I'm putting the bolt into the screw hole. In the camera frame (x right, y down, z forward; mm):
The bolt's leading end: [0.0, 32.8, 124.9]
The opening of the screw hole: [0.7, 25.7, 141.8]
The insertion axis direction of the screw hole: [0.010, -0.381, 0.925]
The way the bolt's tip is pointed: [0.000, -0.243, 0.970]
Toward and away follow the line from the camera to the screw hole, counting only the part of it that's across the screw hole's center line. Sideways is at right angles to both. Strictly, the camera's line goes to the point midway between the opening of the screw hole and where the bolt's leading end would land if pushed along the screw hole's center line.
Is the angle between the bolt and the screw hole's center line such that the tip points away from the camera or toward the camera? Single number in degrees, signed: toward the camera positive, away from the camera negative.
-8
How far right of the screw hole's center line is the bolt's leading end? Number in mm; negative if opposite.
-0.4
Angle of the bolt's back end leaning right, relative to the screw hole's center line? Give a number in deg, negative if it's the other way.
1
